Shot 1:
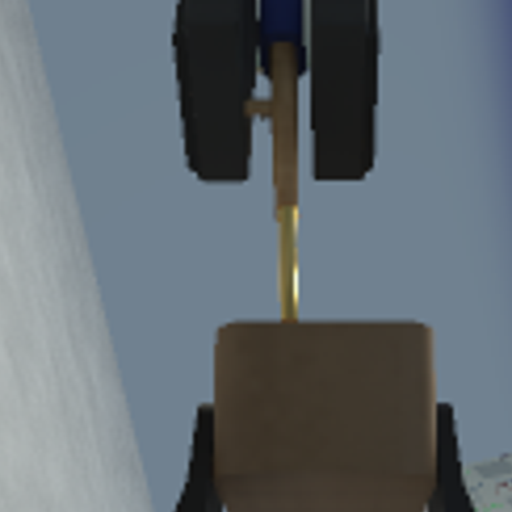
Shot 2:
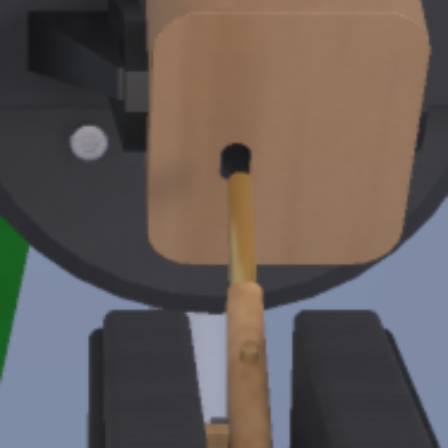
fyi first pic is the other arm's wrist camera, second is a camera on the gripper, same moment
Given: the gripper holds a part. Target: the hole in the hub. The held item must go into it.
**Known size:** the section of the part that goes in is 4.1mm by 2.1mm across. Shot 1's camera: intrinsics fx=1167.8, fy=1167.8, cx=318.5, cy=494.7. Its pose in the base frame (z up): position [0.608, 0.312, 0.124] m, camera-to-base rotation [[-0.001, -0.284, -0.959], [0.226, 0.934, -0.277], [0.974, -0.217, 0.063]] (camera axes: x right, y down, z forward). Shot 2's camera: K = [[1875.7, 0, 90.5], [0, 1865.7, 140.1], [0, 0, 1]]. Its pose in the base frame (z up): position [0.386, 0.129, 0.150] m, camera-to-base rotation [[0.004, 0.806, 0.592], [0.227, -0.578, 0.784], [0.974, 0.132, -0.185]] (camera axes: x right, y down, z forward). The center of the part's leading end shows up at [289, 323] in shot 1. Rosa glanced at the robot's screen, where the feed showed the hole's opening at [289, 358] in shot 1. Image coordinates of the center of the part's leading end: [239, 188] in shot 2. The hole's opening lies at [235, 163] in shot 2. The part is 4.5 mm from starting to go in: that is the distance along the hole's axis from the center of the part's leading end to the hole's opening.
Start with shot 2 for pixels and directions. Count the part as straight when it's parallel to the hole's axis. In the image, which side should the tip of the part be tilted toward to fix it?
Left
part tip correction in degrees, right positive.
-2
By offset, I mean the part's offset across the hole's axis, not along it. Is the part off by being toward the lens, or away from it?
Toward the lens, 1 mm.
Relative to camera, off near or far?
Near
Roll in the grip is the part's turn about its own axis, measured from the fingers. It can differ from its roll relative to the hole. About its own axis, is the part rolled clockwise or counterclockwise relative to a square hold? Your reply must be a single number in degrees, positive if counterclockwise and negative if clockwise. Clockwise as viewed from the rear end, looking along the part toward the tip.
0
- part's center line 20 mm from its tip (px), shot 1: [285, 160]
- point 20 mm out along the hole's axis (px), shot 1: [290, 193]
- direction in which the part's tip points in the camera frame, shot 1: [0.03, 0.98, -0.17]
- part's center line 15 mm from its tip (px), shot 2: [244, 319]
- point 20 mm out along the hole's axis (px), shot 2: [249, 330]
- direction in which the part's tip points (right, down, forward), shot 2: [0.03, -0.68, 0.73]
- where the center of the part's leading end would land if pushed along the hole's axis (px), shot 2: [236, 153]
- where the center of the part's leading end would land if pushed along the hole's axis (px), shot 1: [289, 361]
